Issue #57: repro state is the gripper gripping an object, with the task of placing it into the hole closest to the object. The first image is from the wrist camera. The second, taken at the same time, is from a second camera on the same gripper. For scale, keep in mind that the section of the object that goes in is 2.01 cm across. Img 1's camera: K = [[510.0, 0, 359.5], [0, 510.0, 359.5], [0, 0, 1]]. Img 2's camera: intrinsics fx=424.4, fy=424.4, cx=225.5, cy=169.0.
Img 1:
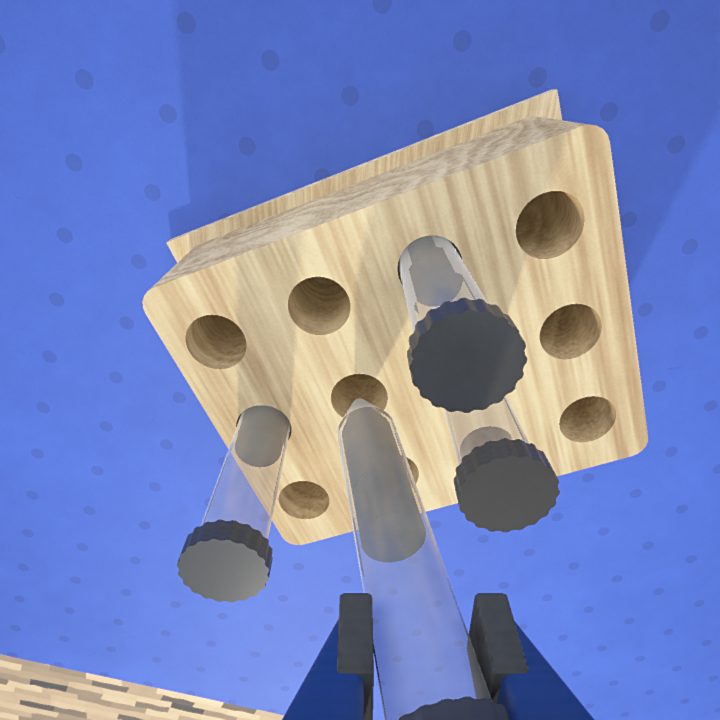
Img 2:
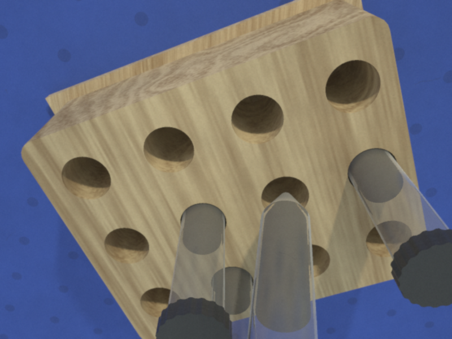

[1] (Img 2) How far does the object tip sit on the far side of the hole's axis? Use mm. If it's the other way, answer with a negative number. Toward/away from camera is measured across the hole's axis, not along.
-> -1
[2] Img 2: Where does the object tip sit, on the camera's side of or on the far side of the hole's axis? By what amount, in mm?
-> camera's side, 1 mm
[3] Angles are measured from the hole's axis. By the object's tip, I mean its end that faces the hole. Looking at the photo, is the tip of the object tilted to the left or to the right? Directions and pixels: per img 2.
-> To the right.
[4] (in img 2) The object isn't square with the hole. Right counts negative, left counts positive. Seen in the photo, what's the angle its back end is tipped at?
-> 8°
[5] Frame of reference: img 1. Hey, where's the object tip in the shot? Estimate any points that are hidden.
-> (359, 404)
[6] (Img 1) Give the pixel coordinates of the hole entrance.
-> (359, 398)
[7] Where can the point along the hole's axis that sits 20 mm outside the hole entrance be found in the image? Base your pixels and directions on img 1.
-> (359, 429)
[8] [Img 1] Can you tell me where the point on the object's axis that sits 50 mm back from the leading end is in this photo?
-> (382, 495)
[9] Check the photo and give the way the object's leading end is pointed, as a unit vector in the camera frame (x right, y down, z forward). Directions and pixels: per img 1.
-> [-0.14, -0.45, 0.89]
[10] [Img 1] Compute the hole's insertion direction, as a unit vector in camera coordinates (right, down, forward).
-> [0.00, -0.47, 0.88]
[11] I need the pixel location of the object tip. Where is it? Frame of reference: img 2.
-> (285, 197)
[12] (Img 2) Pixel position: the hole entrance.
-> (285, 197)
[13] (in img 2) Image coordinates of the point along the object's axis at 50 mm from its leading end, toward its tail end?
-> (283, 275)
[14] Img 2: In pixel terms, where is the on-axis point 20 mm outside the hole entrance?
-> (291, 223)
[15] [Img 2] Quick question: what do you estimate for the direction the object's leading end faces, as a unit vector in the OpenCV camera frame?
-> [0.14, -0.48, 0.87]
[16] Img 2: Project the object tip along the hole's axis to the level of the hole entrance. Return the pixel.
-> (285, 194)
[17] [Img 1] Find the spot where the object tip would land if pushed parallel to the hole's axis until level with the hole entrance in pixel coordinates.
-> (359, 401)
